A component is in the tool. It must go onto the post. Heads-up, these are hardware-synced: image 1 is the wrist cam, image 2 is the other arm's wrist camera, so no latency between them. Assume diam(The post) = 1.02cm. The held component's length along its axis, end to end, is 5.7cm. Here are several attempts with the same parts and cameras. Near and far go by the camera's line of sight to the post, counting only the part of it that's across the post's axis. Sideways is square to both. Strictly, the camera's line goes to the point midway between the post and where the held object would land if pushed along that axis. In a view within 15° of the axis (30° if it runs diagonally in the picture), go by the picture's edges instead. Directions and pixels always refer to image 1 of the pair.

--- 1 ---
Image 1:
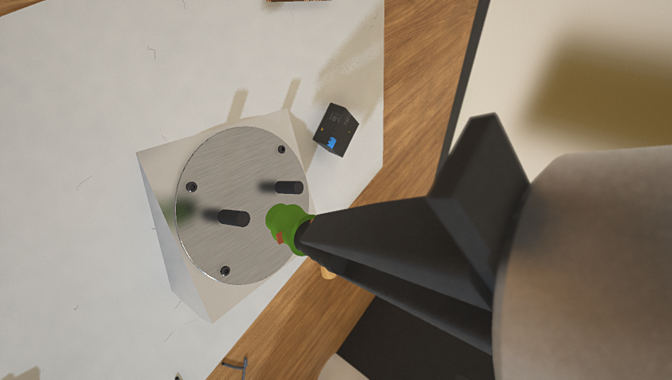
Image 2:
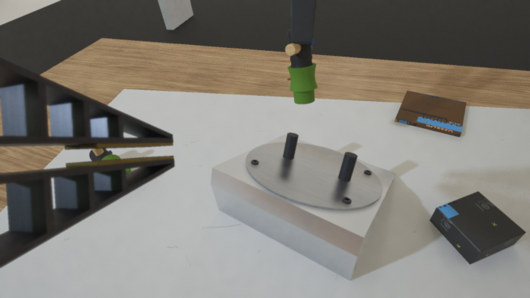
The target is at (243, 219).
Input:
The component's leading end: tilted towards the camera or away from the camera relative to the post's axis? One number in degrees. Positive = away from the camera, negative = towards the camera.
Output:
6

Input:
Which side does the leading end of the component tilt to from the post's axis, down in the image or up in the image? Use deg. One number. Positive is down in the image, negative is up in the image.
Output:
-15

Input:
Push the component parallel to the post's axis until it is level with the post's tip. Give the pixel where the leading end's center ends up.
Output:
(246, 213)

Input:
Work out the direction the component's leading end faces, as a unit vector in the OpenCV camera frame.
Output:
[-0.66, -0.27, 0.71]

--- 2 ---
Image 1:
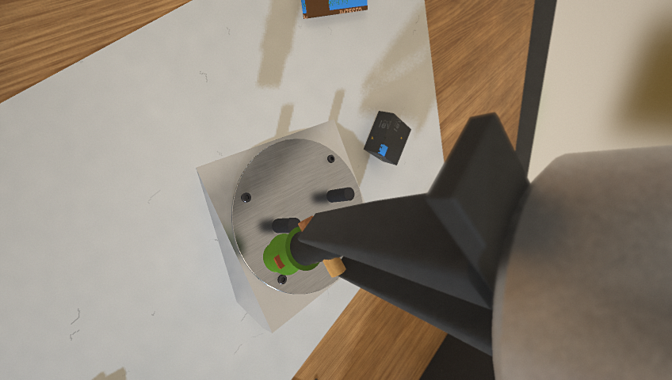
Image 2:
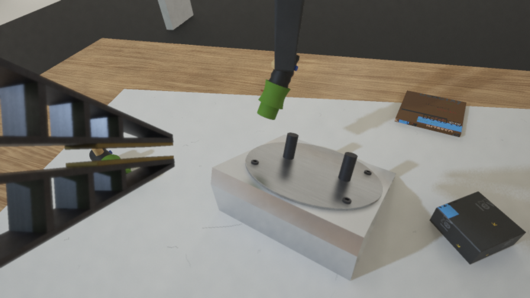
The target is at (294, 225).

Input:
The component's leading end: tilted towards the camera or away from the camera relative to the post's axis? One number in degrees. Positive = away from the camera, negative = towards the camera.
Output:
-1

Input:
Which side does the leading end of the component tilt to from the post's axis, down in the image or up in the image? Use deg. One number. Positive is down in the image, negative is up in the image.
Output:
13

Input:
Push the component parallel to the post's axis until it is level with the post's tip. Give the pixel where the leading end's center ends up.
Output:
(267, 256)

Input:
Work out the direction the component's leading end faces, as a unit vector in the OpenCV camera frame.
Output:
[-0.63, 0.31, 0.71]

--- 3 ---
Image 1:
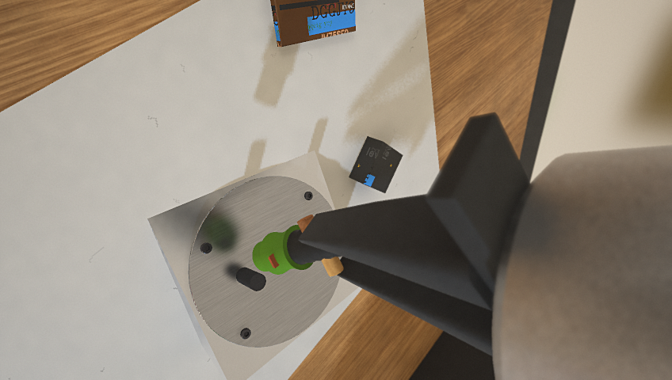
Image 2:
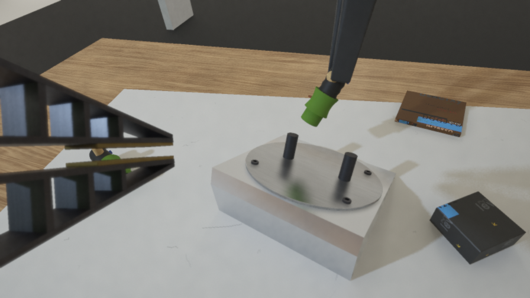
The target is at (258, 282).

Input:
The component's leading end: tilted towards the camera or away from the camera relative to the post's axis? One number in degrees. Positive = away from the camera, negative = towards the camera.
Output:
-5

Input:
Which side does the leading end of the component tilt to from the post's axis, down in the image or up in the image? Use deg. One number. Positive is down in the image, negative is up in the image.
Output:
20

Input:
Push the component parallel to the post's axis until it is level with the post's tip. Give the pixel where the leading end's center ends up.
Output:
(256, 253)

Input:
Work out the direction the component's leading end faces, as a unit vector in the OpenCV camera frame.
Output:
[-0.75, 0.28, 0.60]

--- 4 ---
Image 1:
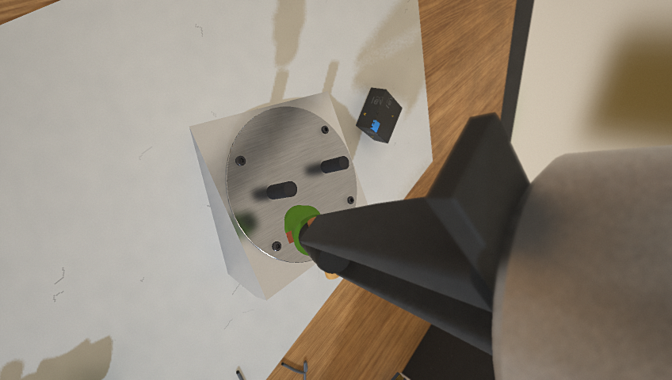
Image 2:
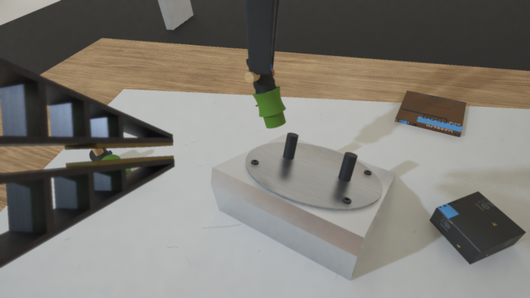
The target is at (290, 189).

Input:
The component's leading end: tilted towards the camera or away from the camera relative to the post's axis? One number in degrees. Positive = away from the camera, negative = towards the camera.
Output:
19

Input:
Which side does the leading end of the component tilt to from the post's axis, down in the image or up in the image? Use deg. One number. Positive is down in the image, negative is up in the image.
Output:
-17

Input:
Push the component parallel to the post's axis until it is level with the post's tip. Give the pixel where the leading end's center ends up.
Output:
(289, 218)

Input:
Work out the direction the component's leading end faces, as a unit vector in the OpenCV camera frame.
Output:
[-0.41, -0.23, 0.88]
